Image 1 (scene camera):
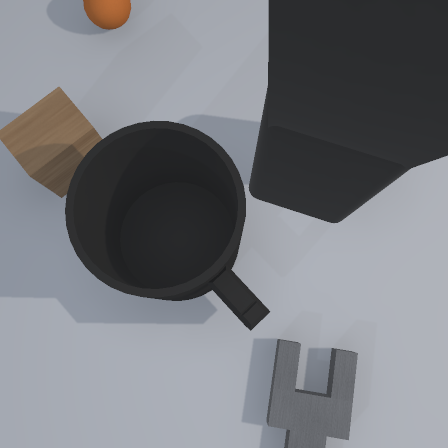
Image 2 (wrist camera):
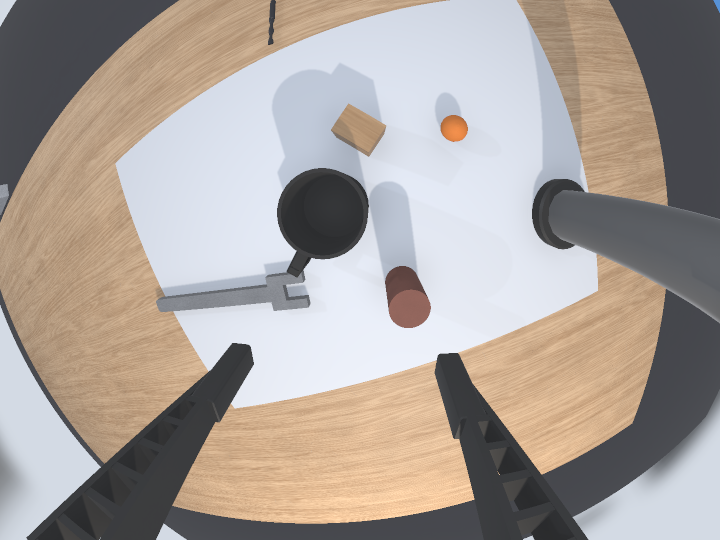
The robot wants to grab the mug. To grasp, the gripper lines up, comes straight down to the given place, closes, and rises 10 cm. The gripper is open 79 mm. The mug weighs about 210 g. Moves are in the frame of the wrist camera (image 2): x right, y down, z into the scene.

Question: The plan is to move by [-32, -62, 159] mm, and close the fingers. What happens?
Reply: It's held firmly, and lifts cleanly.

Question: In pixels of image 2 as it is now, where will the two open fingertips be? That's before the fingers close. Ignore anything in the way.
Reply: [280, 244] and [360, 246]

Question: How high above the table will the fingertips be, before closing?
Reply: 56 mm

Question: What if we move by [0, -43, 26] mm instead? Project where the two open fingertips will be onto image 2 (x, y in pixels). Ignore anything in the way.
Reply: [268, 259] and [424, 263]

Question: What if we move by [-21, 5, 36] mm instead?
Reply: [242, 343] and [380, 352]

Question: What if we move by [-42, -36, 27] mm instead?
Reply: [200, 271] and [339, 276]

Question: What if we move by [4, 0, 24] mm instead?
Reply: [276, 342] and [430, 348]

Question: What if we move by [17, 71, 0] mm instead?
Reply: [300, 481] and [454, 483]

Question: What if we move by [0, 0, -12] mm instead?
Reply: [242, 364] and [443, 374]

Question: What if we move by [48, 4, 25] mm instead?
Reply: [361, 351] and [505, 349]

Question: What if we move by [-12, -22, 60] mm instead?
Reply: [268, 293] and [393, 298]
